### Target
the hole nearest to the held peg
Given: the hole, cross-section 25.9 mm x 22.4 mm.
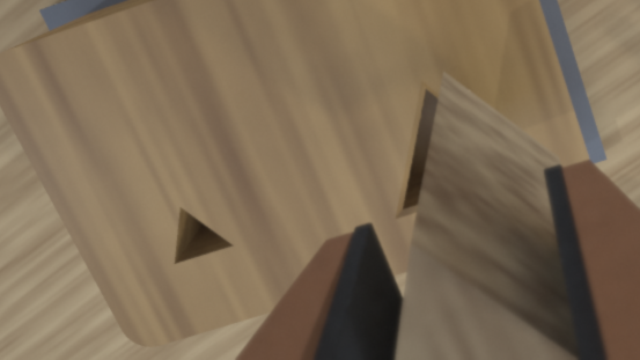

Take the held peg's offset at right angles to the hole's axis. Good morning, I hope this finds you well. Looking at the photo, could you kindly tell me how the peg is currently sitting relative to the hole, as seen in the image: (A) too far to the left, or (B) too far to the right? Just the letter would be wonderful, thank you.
B
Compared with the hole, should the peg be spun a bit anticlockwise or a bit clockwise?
clockwise
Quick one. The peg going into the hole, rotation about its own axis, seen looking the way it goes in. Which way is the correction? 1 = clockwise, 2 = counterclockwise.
1
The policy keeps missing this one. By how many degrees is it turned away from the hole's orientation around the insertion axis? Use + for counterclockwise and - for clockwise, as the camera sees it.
3°
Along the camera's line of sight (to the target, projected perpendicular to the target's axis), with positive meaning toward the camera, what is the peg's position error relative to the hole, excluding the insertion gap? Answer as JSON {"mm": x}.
{"mm": 8.1}
